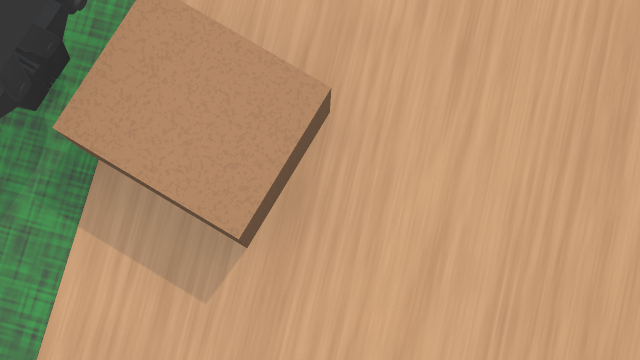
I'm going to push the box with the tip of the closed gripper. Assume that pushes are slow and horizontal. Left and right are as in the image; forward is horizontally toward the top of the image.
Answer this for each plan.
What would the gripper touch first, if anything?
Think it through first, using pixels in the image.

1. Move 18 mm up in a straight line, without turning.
Path of the gripper's tip: (28, 70) to (7, 51)
Height above the table: 10 mm to 28 mm
Nothing is in the way.
Answer: Nothing
